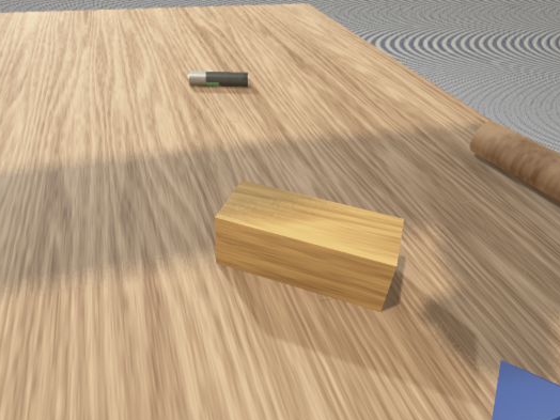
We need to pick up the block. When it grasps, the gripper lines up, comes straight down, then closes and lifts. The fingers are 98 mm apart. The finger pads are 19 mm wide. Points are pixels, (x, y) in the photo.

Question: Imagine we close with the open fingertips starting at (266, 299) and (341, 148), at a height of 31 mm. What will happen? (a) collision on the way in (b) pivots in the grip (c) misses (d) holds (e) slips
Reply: c
